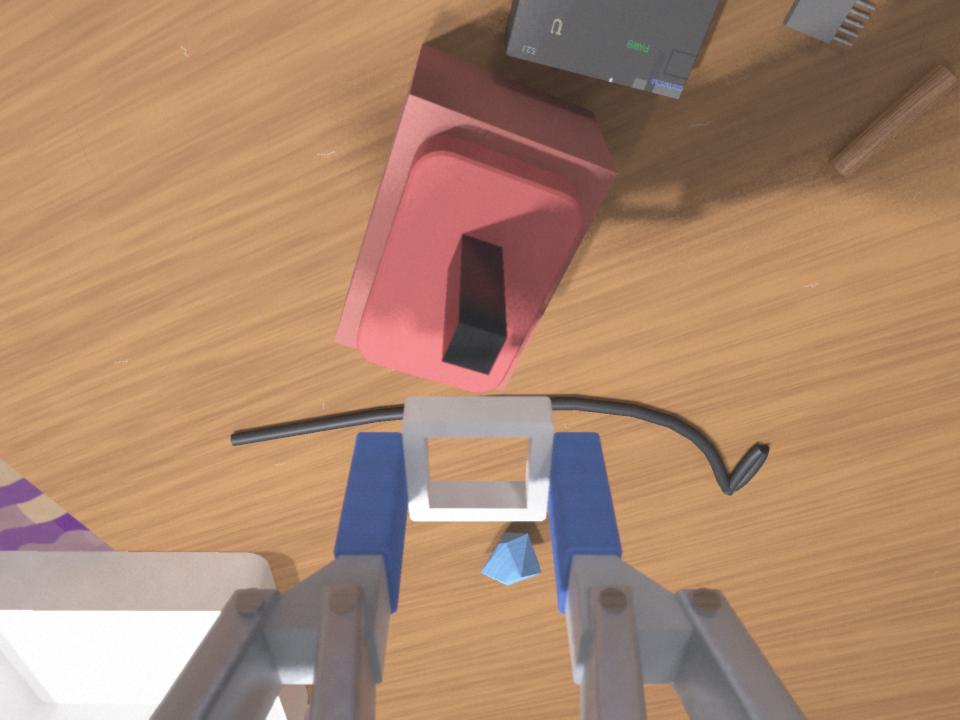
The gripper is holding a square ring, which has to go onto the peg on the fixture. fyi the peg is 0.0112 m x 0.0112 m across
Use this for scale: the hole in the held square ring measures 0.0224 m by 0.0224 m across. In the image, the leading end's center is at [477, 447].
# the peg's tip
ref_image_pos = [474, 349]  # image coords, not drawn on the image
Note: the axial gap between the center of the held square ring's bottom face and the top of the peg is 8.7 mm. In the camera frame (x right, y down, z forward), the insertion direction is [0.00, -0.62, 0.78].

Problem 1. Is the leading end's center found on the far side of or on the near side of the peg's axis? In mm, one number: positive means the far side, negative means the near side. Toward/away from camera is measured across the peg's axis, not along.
21

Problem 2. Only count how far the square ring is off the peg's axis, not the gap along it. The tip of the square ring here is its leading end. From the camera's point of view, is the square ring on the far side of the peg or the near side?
The far side

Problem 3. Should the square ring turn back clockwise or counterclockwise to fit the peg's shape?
clockwise
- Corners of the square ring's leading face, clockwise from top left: [404, 395], [551, 395], [542, 493], [413, 493]
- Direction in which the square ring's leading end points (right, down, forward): [0.00, -0.62, 0.78]
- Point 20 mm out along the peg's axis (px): [473, 411]
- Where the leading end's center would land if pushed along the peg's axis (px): [477, 421]
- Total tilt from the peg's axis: 0 deg
